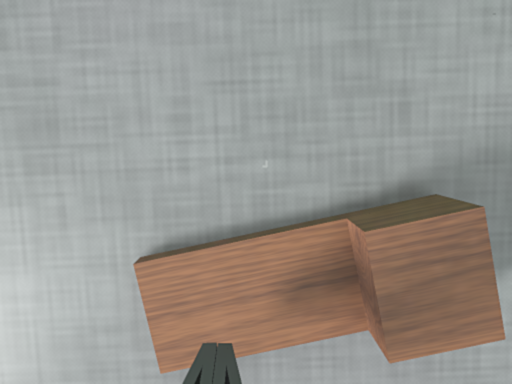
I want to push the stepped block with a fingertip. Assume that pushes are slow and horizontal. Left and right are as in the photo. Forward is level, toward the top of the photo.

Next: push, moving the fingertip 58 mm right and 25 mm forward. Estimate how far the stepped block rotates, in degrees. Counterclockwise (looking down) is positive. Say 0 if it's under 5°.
0

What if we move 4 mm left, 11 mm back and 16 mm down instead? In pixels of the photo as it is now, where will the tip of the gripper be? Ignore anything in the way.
[211, 365]
